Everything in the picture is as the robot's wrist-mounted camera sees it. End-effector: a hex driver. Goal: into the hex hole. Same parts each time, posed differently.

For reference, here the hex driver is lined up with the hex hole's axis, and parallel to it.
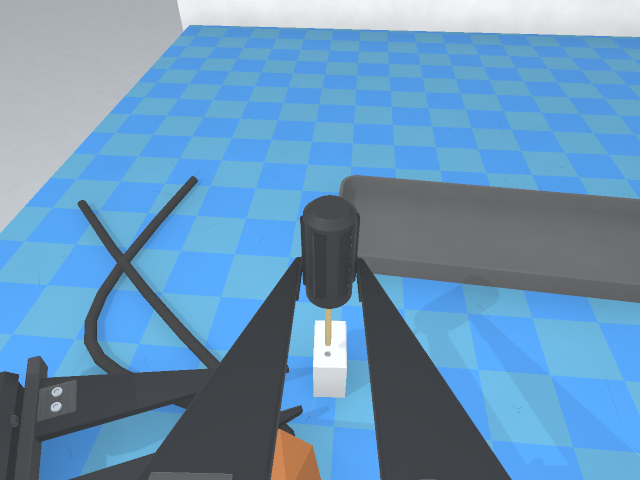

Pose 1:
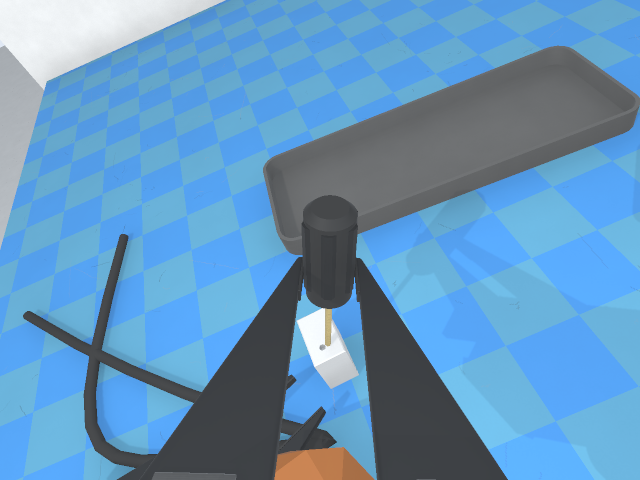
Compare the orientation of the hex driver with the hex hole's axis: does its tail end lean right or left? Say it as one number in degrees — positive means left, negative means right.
-16
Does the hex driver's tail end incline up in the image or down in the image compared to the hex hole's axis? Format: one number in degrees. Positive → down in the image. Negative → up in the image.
-8
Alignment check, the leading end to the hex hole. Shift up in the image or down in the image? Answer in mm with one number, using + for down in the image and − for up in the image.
1
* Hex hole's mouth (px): [322, 347]
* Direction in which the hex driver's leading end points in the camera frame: [0.00, 0.73, 0.68]

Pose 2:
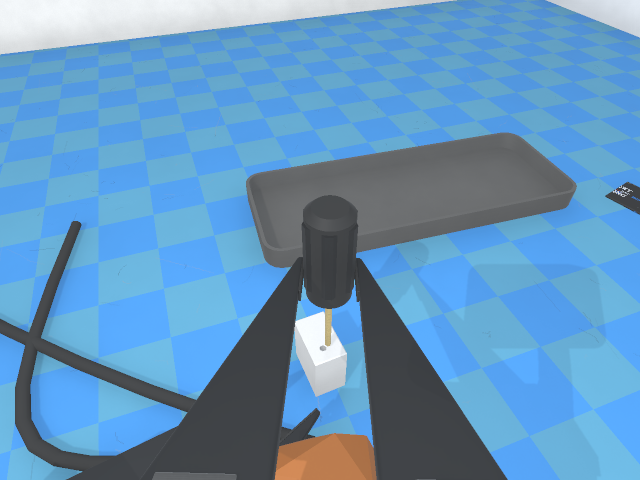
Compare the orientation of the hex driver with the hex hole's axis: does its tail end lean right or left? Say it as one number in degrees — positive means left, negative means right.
0
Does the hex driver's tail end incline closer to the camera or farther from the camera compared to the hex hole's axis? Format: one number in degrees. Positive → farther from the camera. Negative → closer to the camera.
0
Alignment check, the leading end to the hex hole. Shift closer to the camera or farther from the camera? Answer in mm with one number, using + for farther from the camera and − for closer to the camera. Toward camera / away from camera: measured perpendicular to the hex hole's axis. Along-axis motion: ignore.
-1
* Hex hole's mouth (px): [323, 348]
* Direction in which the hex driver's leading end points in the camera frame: [0.00, 0.73, 0.68]

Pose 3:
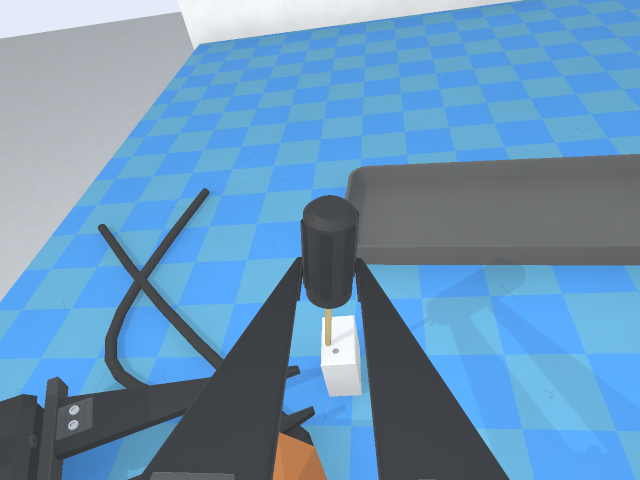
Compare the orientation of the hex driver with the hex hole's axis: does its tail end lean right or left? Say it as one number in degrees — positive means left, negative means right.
-8
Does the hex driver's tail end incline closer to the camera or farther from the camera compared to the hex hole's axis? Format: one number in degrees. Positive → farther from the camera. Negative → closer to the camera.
-2
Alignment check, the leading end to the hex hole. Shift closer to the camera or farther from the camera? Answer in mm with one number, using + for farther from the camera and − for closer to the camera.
-4
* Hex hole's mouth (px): [335, 350]
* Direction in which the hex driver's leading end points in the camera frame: [0.00, 0.73, 0.68]

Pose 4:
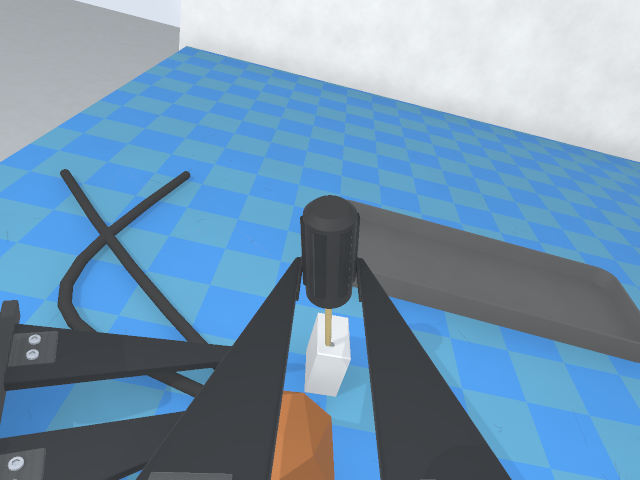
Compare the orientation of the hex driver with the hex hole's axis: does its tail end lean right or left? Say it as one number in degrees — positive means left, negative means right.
10
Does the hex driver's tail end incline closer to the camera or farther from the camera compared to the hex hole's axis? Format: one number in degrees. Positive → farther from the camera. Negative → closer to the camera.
-12
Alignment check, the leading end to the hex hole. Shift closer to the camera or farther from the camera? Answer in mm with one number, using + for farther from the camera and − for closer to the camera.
2
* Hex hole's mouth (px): [331, 344]
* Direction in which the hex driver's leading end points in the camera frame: [0.00, 0.73, 0.68]

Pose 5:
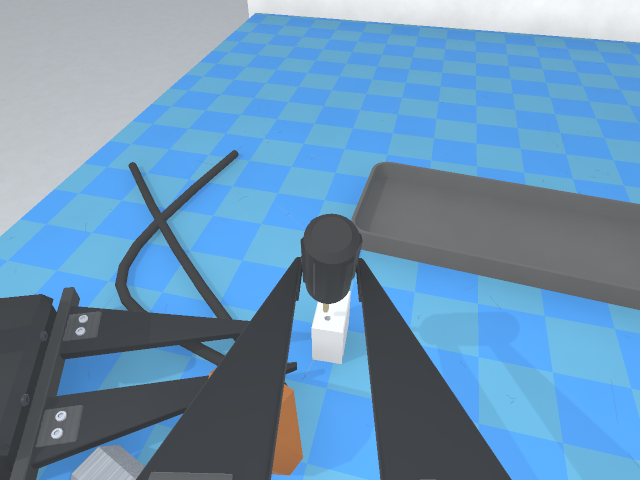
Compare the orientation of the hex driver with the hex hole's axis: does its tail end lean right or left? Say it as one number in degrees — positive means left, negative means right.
-1
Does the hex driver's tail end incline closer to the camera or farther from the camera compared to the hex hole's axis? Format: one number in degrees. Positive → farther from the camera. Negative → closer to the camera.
-20
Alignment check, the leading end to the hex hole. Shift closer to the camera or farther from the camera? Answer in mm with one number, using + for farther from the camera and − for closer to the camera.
0
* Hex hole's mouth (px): [327, 317]
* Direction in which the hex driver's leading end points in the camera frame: [-0.01, 0.45, 0.90]

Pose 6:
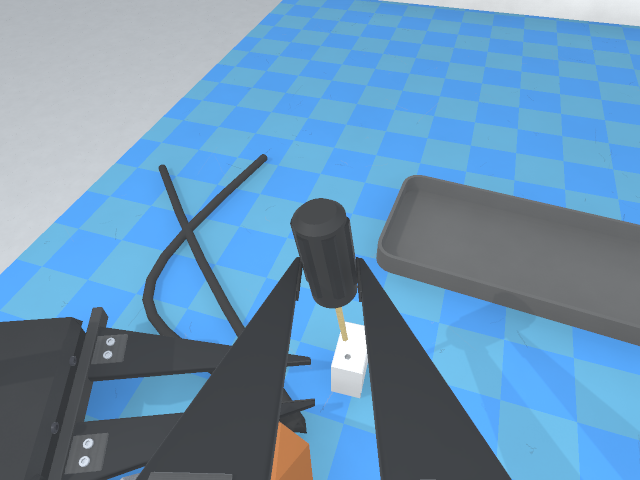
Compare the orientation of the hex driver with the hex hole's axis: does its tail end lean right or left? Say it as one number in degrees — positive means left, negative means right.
8
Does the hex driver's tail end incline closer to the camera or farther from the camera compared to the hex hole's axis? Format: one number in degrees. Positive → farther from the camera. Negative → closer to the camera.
1
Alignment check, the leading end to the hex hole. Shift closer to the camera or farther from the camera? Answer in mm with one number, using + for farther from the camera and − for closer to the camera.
1
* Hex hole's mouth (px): [347, 356]
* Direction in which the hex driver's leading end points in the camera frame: [0.16, 0.69, 0.71]

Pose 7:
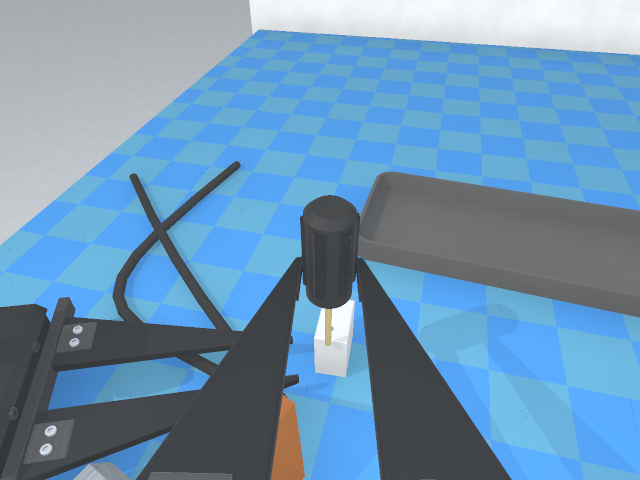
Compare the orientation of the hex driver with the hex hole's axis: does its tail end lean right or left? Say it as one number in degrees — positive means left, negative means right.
0
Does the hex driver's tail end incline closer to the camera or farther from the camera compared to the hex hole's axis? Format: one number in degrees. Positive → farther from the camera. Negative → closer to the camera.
-2
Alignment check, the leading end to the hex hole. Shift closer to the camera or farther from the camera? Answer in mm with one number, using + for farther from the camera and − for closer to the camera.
10
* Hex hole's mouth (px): [330, 328]
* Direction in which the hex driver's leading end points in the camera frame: [0.00, 0.73, 0.68]
